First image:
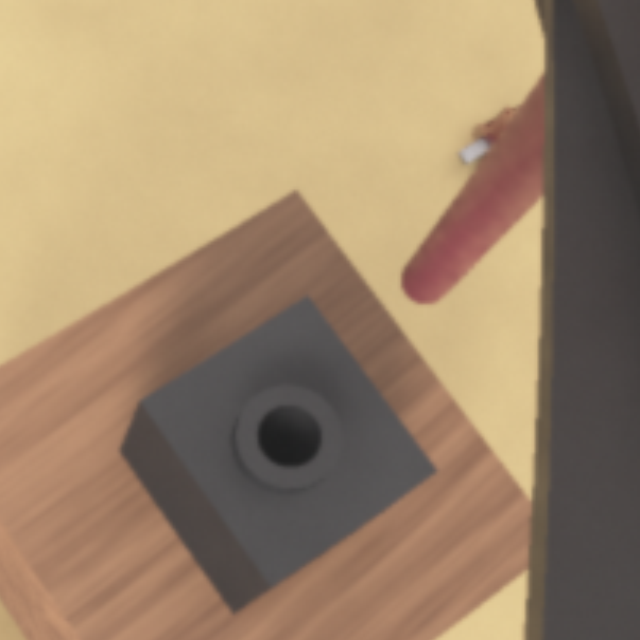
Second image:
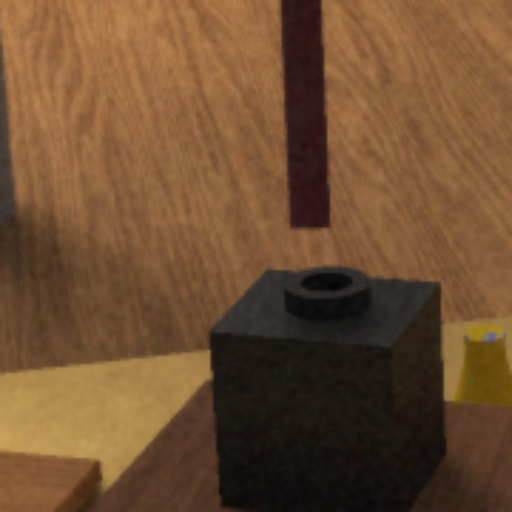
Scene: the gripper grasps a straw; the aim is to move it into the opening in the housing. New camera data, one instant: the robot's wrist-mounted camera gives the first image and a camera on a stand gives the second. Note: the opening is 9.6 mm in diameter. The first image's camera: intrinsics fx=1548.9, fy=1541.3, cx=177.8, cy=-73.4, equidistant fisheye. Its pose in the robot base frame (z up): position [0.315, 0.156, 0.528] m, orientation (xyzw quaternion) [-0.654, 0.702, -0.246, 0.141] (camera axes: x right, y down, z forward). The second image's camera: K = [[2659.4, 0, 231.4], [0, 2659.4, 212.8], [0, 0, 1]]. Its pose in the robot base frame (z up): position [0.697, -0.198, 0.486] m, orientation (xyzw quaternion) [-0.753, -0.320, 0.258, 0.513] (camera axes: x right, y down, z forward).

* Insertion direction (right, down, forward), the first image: [-0.12, 0.53, 0.84]
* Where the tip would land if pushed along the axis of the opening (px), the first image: (390, 322)
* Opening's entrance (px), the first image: (289, 436)
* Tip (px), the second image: (310, 226)

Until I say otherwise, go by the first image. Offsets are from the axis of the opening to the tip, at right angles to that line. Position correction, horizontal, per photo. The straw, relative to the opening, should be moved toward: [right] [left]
Left
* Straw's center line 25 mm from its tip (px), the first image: (451, 249)

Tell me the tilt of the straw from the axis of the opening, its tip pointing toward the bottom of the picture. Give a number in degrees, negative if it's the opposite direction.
-10.2

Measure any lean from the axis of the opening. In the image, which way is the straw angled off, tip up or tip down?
Tip up

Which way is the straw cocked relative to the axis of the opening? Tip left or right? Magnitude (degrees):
8.2 deg right

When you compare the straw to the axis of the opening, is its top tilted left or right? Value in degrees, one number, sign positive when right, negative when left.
-8.2
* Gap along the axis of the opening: 19.8 mm
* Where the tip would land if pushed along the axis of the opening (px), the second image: (315, 333)
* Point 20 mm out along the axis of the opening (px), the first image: (317, 402)
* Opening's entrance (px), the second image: (326, 282)
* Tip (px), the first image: (425, 280)

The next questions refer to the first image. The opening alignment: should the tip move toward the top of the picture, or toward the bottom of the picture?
Down

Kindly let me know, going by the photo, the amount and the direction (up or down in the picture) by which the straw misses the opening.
Up, 18.1 mm
